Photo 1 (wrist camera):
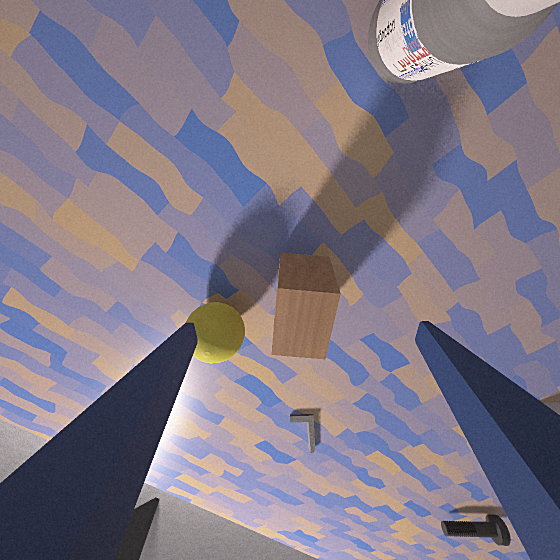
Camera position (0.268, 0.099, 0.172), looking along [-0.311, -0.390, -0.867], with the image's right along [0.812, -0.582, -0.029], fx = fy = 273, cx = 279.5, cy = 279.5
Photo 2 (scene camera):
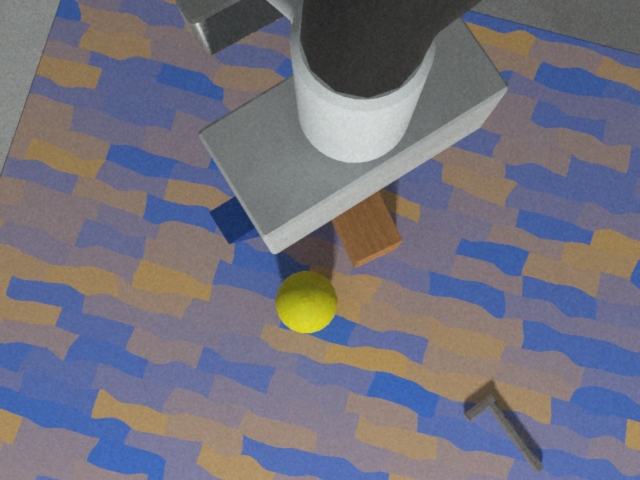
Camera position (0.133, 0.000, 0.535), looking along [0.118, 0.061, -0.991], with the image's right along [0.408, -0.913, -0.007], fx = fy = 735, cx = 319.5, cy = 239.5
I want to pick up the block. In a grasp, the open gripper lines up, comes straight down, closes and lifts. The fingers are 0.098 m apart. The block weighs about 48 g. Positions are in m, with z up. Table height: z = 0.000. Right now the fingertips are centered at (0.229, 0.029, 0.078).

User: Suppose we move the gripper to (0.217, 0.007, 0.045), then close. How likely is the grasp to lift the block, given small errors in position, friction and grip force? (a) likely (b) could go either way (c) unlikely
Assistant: b

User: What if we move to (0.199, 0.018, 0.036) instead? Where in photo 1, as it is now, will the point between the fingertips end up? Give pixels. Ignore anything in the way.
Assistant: (270, 318)

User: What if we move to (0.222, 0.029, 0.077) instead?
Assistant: (291, 336)

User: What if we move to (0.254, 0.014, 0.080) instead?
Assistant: (373, 331)

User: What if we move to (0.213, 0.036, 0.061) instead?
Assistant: (268, 313)

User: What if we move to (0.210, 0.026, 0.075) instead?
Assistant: (275, 347)

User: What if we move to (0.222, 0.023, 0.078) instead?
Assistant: (299, 344)

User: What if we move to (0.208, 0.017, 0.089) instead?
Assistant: (281, 382)

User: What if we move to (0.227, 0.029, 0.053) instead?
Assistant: (300, 300)
